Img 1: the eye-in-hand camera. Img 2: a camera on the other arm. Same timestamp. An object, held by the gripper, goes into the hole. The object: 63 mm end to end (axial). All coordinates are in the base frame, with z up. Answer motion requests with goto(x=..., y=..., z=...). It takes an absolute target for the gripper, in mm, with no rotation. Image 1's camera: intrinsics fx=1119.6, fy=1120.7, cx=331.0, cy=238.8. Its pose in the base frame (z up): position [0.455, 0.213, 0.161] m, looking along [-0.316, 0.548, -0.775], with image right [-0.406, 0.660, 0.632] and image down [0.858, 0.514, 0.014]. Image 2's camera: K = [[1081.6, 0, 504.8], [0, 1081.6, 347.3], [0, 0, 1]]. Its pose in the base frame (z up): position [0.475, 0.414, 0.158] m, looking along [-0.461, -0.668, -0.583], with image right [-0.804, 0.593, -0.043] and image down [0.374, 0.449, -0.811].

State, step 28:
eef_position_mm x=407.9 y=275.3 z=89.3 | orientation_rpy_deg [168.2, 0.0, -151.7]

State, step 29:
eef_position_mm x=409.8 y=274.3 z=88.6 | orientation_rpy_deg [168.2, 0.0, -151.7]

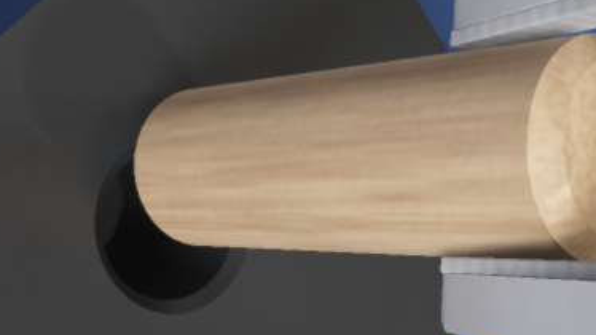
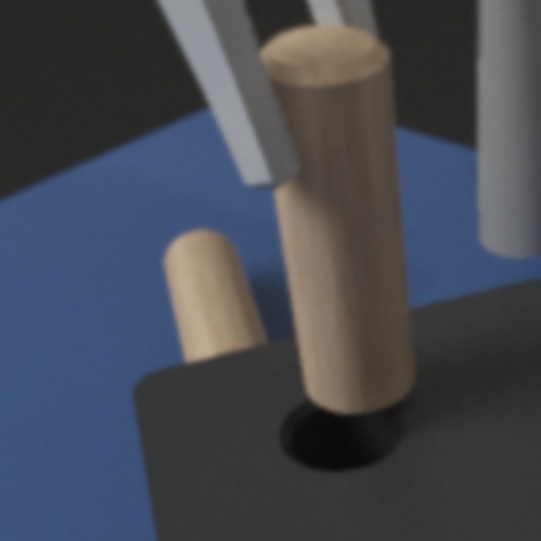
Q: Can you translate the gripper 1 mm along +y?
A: goto(x=409.8, y=275.3, z=88.6)
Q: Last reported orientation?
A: [168.2, 0.0, -151.7]
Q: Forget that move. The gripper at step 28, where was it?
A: x=407.9 y=275.3 z=89.3
